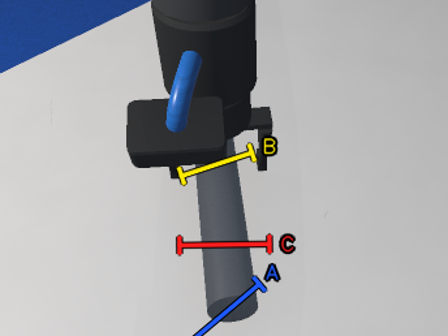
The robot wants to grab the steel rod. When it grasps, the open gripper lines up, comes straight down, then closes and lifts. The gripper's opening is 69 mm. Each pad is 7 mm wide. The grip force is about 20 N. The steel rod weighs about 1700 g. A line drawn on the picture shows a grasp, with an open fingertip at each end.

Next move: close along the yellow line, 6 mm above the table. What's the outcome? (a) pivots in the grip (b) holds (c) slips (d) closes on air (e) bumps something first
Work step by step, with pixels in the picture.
Open fingertips: (181, 175) and (251, 152)
Way in: clear.
The fingers overlap it by 31 mm from their tips.
Width at the pads: 40 mm
Once gripped, the pads press on it about 15° from head-on.
Weight: about 1700 g
Center of mass: (220, 200), 54 mm horizontally from the middle of where it's gripped
That's more twist than the pads can resist.
Answer: a
